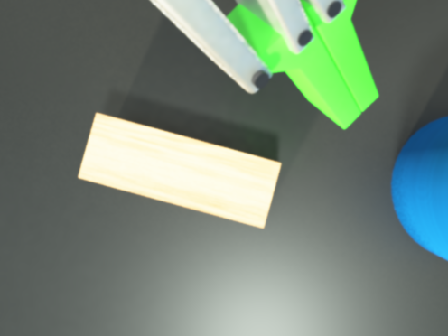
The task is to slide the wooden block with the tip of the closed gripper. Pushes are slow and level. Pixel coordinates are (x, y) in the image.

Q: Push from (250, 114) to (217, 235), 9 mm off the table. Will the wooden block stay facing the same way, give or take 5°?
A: No
